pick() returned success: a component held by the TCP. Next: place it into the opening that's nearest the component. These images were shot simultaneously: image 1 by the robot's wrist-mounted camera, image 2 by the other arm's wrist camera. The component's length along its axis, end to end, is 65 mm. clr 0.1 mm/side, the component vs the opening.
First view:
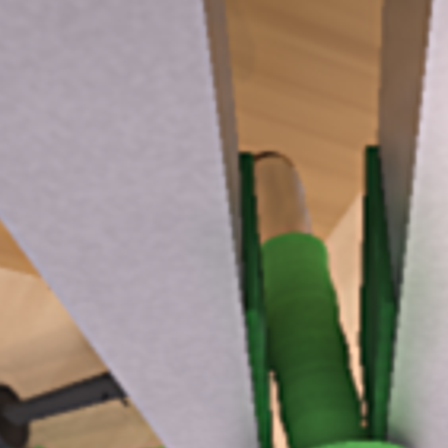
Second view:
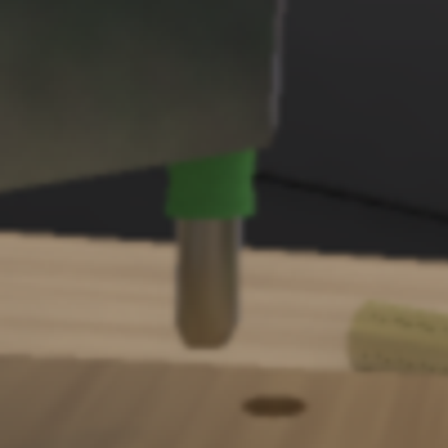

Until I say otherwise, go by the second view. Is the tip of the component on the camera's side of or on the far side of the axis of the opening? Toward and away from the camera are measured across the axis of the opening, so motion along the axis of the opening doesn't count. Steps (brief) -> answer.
The second view: tip at x=205, y=345, opening at x=274, y=406
The first view: tip at x=270, y=169, opening at x=267, y=171
Let g be the gap along the axis, d the offset away from the second view's camera, and s the offset to the right in the second view
s ≈ -7.2 mm
In the second view it looks 5.8 mm out along the axis: 0.94 g + 0.33 d + 0.01 s = 5.8
In the first view it looks 0.3 mm across the axis (right is positive): 0.96 d - 0.29 s = 0.3
Solving: g = 6.9 mm, d = -1.9 mm
=> Camera's side
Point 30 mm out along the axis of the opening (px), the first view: x=277, y=375
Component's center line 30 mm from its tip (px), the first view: x=315, y=388
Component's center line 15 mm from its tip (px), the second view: x=210, y=194
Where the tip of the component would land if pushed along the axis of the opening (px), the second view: x=202, y=413
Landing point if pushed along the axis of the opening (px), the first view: x=268, y=125
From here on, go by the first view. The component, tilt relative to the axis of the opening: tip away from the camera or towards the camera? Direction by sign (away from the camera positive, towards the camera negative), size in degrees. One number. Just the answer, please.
0
